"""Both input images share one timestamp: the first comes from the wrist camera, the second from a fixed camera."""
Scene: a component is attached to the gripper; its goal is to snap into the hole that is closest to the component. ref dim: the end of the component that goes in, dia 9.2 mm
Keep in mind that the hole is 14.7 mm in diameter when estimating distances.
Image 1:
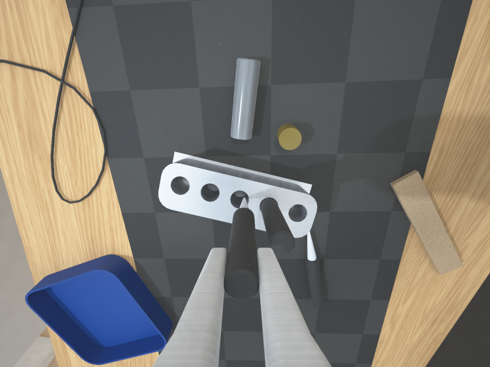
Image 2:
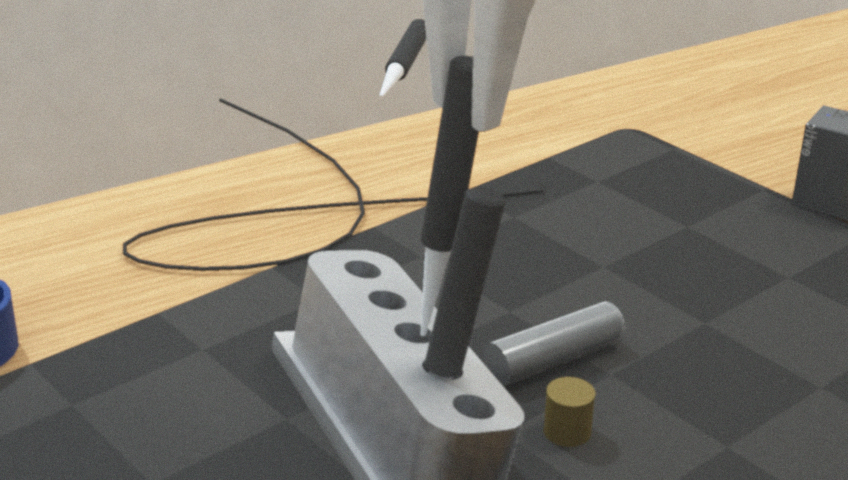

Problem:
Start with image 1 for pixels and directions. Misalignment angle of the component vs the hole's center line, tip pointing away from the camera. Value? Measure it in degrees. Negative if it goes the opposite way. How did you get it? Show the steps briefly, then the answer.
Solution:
Tip at (244, 198)
50 mm back along its center line: (243, 225)
If it were straight, that would be at (245, 221)
The difference has a component of 4.8 px farther from the camera
At about 1.64 px/mm, that's 4.8 / 1.64 = 2.9 mm
Its tail end leans asin(2.9 / 50) = 3° that way, so its tip points closer to the camera
Final answer: -3
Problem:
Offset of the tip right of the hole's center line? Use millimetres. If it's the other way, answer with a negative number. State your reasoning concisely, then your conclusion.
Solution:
Tip at (244, 198), hole at (239, 199)
Gap along the axis ≈ 1.1 mm
Pushed straight in, it lands at (244, 198)
Its miss has a component of 4.7 px right
Scale that way ≈ 1.28 px/mm
Offset = 4.7 / 1.28 = 3.7 mm
Final answer: 3.7
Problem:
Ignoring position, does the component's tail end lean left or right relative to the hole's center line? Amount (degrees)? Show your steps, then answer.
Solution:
Tip at (244, 198)
50 mm back along its center line: (243, 225)
If it were straight, that would be at (245, 221)
The difference has a component of 1.6 px left
At about 1.74 px/mm, that's 1.6 / 1.74 = 0.9 mm
Its tail end leans asin(0.9 / 50) = 1° that way, so its tip points right
Final answer: left, 1°
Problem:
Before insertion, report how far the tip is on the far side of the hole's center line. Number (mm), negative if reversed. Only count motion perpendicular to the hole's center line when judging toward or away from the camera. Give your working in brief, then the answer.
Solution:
Image 1: tip at (244, 198), hole at (239, 199)
Image 2: tip at (423, 334), hole at (414, 332)
Let g be the gap along the axis, d the offset away from image 1's camera, and s the offset to the right in image 1
s ≈ 3.7 mm
In image 1 it looks -0.8 mm out along the axis: 0.26 g + 0.96 d - 0.04 s = -0.8
In image 2 it looks 0.1 mm out along the axis: 0.88 g - 0.34 d - 0.34 s = 0.1
Solving: g = 1.2 mm, d = -1.0 mm
Final answer: -1.0
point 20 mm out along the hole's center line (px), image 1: (239, 207)
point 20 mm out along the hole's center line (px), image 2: (425, 284)
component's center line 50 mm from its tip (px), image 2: (445, 209)
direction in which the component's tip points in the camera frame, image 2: [-0.15, 0.88, 0.44]
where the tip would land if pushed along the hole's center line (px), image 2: (422, 337)
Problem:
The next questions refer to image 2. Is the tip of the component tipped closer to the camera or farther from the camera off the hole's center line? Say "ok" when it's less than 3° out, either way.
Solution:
ok
